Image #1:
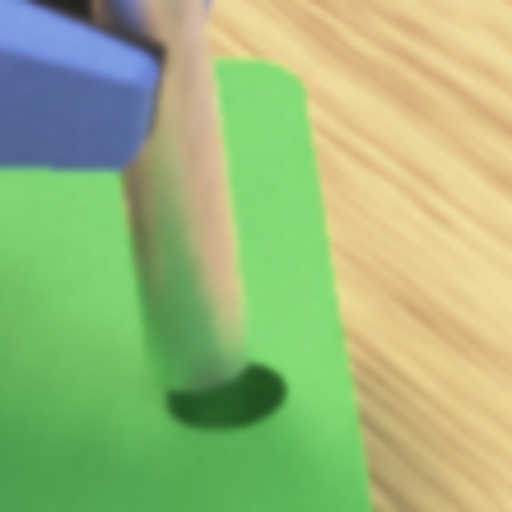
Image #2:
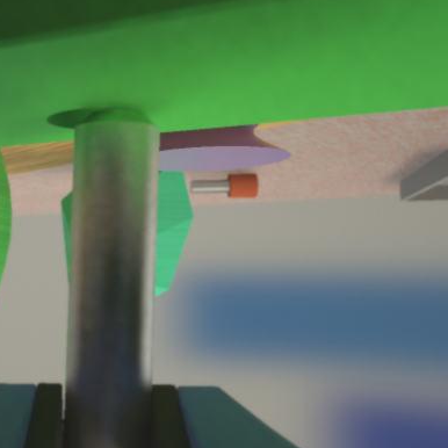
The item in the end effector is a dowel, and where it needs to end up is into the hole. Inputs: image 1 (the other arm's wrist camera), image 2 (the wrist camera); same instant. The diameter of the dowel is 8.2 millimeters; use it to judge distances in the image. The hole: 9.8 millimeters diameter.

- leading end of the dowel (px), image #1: (200, 373)
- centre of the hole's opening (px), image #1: (226, 394)
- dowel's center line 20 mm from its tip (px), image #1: (171, 163)
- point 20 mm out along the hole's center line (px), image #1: (199, 178)
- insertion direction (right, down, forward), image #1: [0.08, 0.87, 0.49]
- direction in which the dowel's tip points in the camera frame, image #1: [0.08, 0.84, 0.53]
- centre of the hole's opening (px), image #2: (93, 119)
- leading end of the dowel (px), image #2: (117, 115)
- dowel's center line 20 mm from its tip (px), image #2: (110, 322)
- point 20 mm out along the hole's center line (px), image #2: (96, 316)
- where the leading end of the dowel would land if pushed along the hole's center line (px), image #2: (117, 112)
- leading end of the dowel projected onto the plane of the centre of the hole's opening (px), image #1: (200, 376)
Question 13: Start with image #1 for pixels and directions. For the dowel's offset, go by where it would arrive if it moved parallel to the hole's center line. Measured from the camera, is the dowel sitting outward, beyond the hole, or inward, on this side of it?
Outward
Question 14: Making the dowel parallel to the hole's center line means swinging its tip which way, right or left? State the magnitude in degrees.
0°
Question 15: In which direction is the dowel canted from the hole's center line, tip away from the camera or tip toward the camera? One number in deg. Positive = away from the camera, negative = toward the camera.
+3
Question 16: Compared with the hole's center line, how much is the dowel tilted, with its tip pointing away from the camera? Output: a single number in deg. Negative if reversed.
+3
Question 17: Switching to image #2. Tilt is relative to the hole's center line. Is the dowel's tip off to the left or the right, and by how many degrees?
The right, 3°
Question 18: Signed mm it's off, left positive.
-2.3 mm
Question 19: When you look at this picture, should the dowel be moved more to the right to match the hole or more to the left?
left
